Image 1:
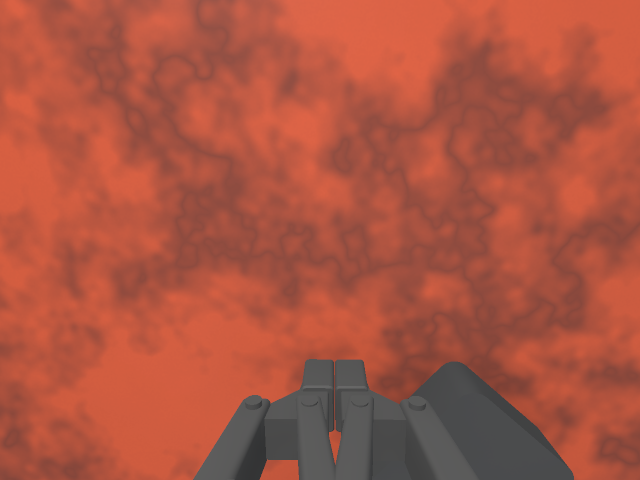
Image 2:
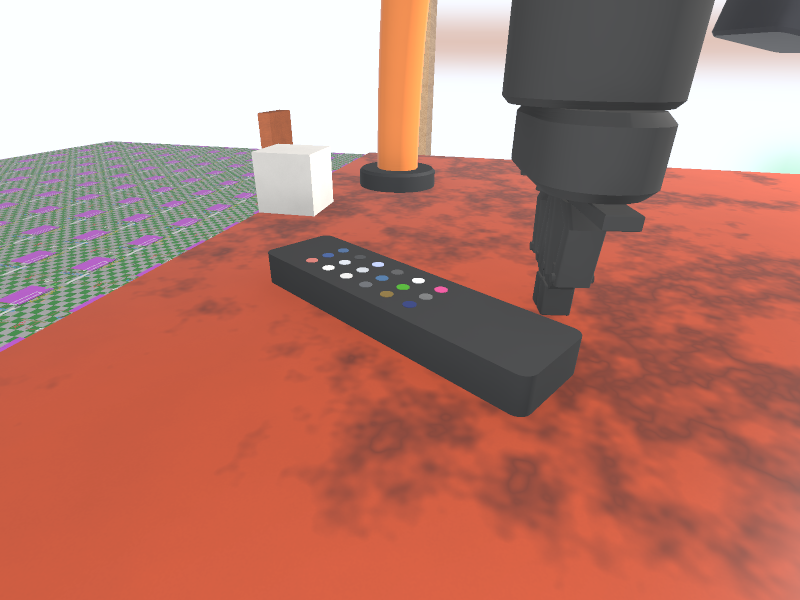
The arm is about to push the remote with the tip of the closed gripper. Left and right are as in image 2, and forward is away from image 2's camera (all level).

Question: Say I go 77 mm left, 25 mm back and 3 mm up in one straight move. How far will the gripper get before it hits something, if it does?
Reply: About 19 mm
